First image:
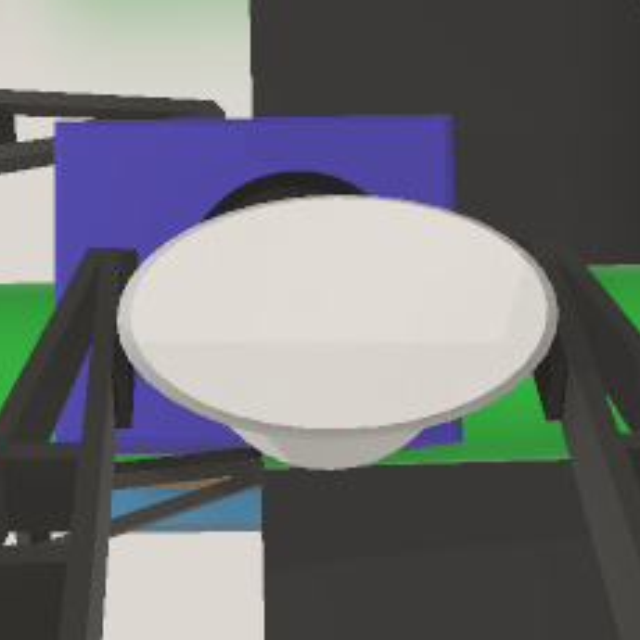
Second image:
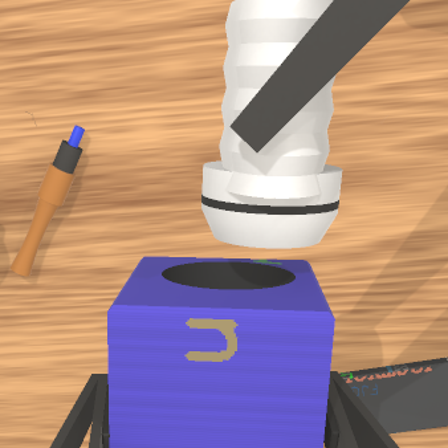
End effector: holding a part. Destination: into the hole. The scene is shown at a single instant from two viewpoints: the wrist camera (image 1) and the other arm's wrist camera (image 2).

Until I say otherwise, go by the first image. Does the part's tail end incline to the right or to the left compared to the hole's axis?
Left
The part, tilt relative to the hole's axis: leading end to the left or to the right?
Right
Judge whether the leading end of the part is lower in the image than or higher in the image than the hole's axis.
Lower
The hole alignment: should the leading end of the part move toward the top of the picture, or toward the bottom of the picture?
Up
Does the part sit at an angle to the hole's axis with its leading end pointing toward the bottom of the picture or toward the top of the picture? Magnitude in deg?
1.0 deg up
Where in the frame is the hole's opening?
(298, 286)
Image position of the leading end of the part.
(322, 345)
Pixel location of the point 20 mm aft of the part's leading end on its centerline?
(329, 329)
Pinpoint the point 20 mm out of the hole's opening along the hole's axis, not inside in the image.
(308, 259)
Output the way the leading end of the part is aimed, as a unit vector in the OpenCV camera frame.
[0.05, 0.13, 0.99]
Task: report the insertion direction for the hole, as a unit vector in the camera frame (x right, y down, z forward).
[0.02, 0.14, 0.99]
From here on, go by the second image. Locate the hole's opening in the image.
(228, 274)
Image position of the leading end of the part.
(266, 237)
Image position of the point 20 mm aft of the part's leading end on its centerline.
(275, 116)
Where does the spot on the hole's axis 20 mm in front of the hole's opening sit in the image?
(232, 156)
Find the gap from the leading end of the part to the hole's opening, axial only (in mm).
6.3
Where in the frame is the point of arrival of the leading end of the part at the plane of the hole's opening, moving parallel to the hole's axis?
(264, 273)
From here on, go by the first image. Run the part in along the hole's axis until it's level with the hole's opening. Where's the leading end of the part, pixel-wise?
(319, 350)
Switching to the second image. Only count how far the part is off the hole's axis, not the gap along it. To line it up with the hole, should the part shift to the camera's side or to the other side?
the camera's side
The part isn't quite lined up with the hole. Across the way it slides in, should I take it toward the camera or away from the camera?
toward
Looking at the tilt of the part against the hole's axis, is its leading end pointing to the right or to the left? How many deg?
1.0 deg left
